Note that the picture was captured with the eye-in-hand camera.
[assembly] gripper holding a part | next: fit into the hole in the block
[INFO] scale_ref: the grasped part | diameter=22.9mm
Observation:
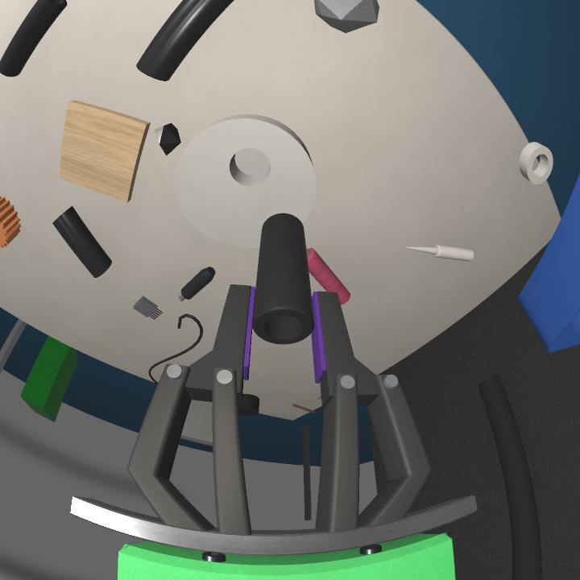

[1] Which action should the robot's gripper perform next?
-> Shift the part 24.1 mm left and 23.3 mm towards the camera. Then push it straight in.
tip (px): (282, 231)
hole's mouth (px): (249, 167)
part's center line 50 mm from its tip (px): (283, 300)
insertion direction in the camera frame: [-0.01, -0.69, 0.72]
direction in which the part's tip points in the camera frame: [-0.02, -0.71, 0.70]
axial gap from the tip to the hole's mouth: 27.8 mm
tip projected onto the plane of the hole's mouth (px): (283, 208)
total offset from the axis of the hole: 33.6 mm
